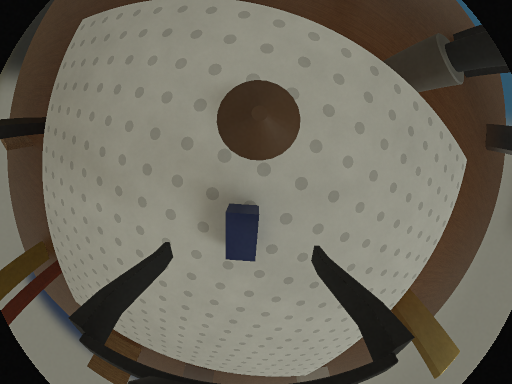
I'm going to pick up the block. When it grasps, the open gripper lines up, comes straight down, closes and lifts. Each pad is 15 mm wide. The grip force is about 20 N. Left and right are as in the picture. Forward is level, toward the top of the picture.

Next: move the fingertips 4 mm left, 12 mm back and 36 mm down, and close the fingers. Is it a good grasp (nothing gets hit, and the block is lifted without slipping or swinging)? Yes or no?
Yes
